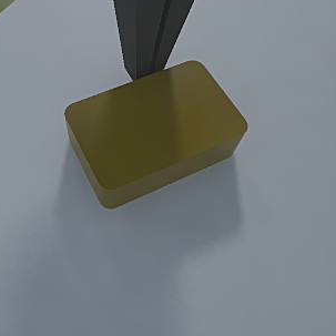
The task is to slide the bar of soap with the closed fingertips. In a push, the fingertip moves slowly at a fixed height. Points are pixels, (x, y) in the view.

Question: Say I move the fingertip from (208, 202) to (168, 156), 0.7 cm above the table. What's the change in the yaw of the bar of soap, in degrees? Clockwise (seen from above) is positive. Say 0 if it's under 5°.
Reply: 0
